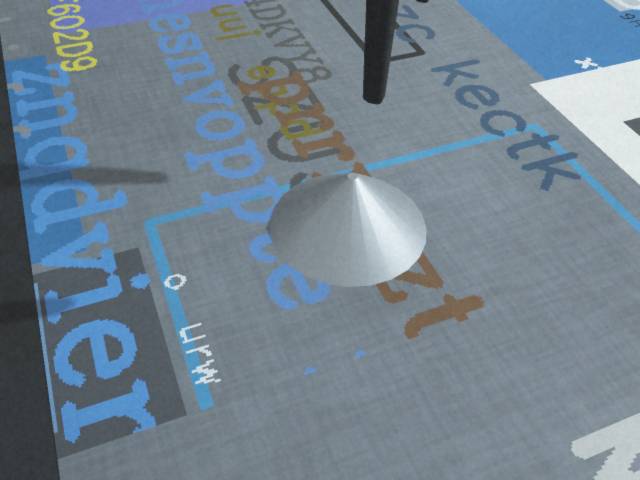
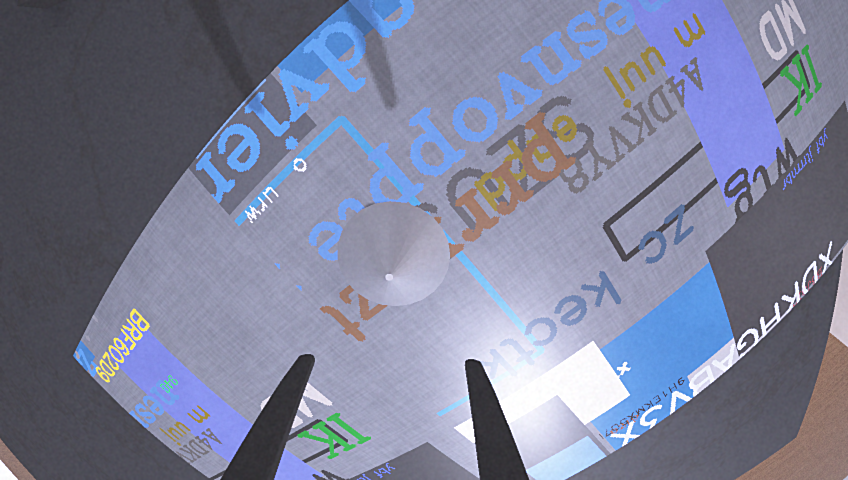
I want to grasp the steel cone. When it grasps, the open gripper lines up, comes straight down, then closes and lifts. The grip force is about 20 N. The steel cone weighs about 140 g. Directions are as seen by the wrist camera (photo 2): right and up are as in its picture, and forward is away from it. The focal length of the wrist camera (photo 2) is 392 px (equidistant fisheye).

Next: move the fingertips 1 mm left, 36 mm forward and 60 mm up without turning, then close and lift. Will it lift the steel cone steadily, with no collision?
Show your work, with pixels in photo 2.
Open fingertips: [334, 192] and [454, 194]
Their height above the table: 14 mm
Way in: clear.
Between the pads: nothing. They close 21 mm to the side of it.
Answer: No.

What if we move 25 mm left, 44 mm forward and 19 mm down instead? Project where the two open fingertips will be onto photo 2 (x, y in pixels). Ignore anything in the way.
[291, 366] and [398, 372]

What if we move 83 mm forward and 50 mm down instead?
[359, 398] and [447, 401]
